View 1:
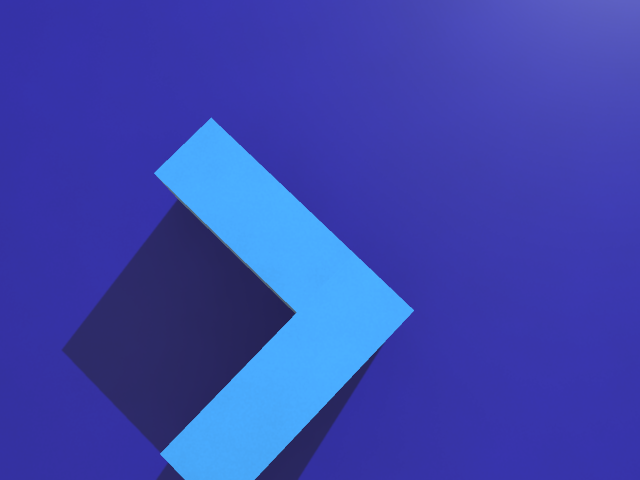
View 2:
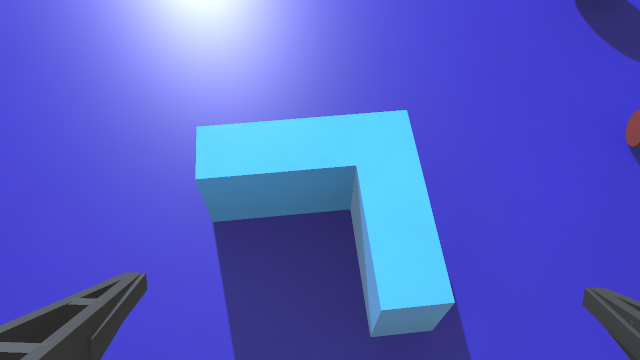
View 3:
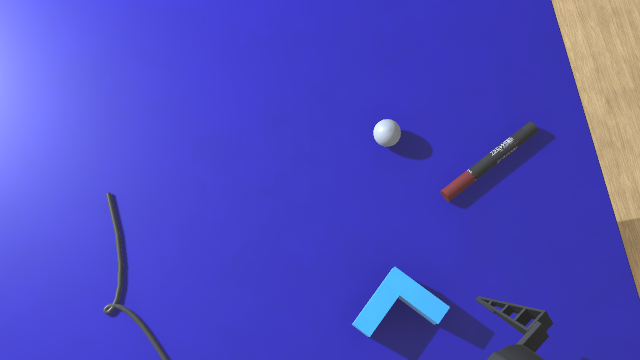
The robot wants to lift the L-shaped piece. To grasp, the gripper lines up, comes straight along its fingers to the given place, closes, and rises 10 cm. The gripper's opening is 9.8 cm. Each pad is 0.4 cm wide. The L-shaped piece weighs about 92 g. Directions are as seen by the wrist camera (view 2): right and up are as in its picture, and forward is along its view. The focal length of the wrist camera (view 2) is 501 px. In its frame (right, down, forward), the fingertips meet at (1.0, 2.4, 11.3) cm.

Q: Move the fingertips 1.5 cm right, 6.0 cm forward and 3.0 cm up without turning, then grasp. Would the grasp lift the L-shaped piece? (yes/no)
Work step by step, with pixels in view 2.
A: Open fingertips: (249, 160) and (533, 169)
Their height above the table: 3.8 cm
Way in: clear.
Between the pads: nothing. They close 0.4 cm to the side of it.
Answer: no
